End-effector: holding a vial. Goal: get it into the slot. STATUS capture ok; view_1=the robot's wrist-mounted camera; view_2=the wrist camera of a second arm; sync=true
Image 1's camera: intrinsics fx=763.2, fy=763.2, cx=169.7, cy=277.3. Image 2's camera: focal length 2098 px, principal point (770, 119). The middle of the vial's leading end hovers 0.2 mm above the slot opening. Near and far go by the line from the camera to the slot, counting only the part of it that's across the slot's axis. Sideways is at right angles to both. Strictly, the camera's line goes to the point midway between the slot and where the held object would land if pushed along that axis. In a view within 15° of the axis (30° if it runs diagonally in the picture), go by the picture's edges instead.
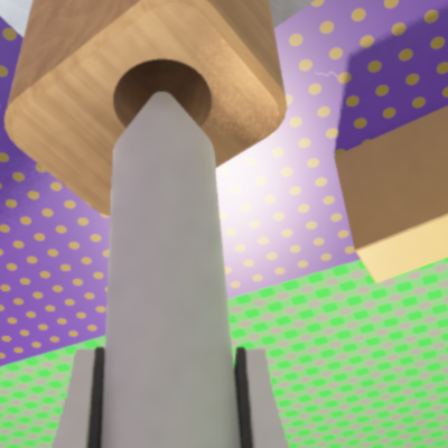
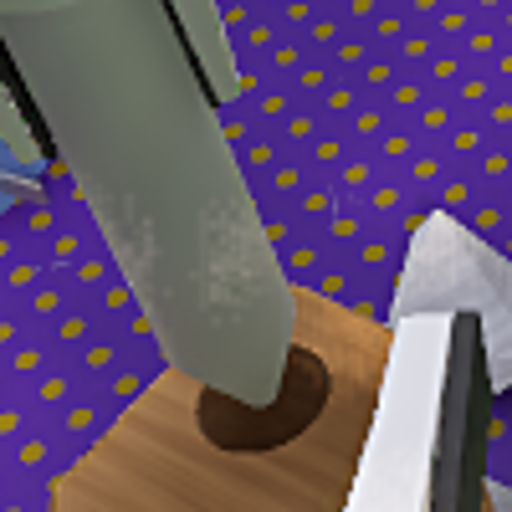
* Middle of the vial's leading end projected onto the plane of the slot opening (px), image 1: (162, 100)
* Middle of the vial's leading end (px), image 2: (261, 394)
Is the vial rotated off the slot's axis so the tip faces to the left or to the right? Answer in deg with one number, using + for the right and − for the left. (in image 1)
-1
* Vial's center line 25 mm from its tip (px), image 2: (203, 269)
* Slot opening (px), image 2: (262, 397)
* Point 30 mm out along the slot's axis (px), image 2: (185, 241)
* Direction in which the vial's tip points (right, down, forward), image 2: [0.09, 0.67, 0.74]
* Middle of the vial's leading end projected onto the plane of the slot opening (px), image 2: (262, 395)
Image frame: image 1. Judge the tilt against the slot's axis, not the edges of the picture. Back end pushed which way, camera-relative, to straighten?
Toward the camera.
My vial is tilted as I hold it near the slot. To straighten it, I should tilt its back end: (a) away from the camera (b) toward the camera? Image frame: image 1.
b
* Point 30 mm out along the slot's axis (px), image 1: (161, 224)
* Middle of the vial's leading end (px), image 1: (162, 101)
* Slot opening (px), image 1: (162, 102)
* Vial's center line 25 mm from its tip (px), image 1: (164, 204)
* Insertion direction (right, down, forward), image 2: [0.12, 0.69, 0.71]
